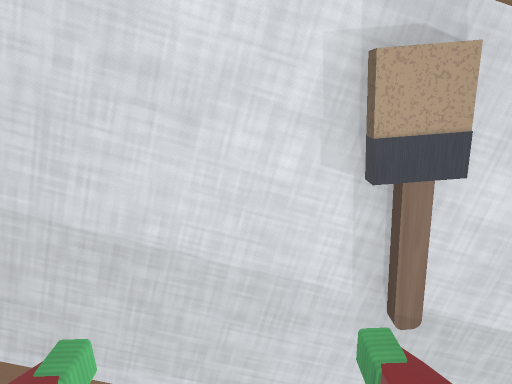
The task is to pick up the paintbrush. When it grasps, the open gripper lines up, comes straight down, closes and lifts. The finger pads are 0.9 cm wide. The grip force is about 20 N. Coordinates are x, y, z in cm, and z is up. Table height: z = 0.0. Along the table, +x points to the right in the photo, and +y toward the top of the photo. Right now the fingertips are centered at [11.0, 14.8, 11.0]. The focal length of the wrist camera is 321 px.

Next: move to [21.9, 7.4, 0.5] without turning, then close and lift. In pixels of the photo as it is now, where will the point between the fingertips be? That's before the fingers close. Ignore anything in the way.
[402, 315]

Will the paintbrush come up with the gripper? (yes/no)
yes
